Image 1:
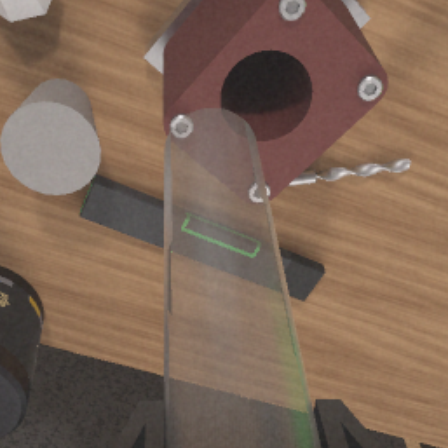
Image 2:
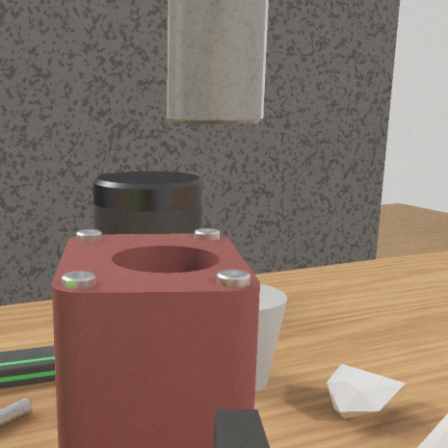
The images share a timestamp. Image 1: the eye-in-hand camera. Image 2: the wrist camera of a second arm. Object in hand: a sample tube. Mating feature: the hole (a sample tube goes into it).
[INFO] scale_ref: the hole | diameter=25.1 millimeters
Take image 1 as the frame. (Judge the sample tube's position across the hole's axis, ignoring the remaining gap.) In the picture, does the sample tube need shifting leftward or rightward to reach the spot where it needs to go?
It needs shifting rightward.
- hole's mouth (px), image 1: (266, 97)
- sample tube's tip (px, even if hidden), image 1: (210, 151)
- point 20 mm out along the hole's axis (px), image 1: (274, 130)
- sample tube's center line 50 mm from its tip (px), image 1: (223, 274)
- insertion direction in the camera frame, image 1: [-0.01, -0.69, 0.72]
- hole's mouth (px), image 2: (165, 258)
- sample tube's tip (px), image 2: (214, 122)
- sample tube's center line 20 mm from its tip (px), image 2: (216, 33)
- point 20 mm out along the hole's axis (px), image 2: (166, 171)
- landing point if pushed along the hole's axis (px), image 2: (211, 246)
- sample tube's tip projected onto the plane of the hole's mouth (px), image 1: (204, 99)
